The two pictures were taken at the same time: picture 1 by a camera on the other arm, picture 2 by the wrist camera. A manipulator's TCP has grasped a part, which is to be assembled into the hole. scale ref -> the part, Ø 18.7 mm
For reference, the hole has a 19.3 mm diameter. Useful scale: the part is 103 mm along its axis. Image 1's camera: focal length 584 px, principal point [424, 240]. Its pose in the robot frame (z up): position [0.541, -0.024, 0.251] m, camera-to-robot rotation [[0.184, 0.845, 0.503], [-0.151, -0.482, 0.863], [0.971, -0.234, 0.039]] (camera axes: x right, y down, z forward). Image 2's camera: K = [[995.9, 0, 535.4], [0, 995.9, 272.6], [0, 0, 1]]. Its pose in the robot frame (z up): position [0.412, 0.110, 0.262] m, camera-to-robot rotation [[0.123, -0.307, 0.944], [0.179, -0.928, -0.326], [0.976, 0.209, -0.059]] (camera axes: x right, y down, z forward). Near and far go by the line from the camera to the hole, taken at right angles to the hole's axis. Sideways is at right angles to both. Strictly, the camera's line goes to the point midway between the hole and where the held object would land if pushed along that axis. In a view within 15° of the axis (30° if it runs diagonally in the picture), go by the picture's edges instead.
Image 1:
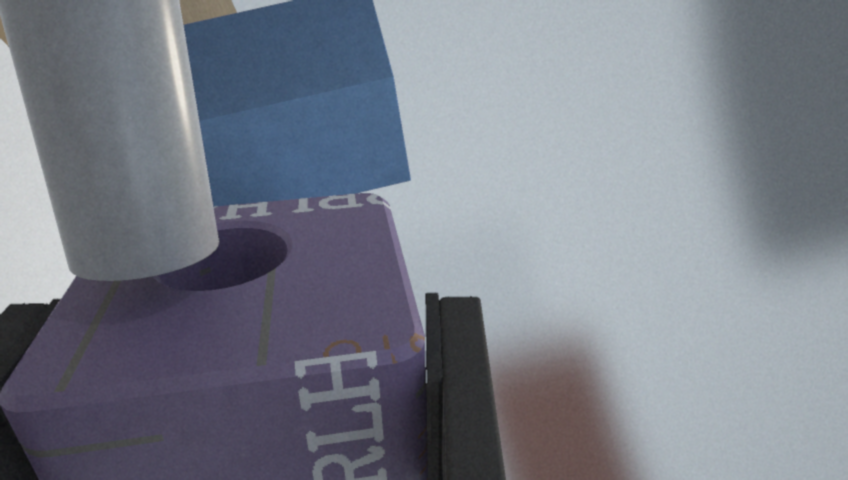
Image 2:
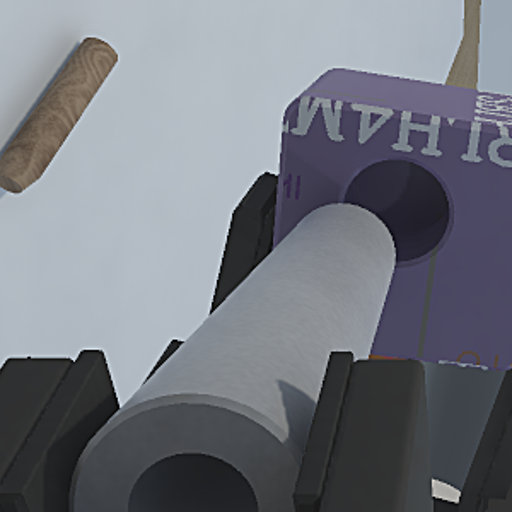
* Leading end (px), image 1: [146, 251]
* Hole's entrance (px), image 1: [223, 252]
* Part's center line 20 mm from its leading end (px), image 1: [114, 101]
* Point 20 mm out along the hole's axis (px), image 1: [194, 126]
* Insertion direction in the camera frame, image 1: [0.03, 0.87, 0.49]
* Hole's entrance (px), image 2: [395, 212]
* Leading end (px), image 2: [342, 255]
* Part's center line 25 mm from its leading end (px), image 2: [324, 286]
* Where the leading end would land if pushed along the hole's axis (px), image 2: [346, 246]
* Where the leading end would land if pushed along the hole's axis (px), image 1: [156, 285]
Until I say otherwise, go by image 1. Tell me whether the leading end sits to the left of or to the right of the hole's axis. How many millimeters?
Left, 9.9 mm
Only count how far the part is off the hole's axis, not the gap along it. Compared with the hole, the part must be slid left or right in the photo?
Right
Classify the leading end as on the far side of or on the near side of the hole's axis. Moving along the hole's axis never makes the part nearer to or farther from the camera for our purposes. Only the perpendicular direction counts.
Near side
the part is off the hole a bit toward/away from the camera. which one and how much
toward, 5.0 mm
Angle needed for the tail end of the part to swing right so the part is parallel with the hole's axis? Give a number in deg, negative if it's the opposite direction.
-3
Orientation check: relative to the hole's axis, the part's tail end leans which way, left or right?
Right
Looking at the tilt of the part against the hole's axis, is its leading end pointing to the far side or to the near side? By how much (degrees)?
Near side, 7°
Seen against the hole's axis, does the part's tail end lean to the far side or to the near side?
Far side
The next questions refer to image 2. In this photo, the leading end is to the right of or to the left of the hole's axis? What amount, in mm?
Left, 5.9 mm
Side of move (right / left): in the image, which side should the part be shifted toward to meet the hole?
Right
